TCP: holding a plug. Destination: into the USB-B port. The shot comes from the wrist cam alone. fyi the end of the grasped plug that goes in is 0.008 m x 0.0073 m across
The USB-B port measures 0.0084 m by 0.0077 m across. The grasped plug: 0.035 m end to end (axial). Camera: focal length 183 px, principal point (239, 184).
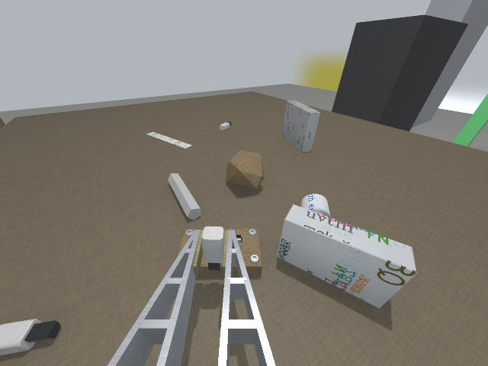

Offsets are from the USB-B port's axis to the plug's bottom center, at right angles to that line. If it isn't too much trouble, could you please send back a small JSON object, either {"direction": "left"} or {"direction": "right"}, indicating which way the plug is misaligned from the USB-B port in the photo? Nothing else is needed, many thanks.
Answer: {"direction": "left"}
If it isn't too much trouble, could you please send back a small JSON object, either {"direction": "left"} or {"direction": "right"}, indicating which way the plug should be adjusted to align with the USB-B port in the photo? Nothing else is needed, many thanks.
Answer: {"direction": "right"}
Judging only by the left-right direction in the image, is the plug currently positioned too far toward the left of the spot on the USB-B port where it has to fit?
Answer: Yes
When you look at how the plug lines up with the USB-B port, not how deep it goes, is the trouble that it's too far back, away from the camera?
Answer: No
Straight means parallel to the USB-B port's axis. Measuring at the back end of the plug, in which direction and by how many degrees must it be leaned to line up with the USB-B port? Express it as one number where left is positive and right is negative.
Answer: +2.8°
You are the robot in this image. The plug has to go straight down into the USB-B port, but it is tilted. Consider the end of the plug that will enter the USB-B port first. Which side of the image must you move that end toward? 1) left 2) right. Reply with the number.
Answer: 2
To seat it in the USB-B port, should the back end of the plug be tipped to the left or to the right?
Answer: left
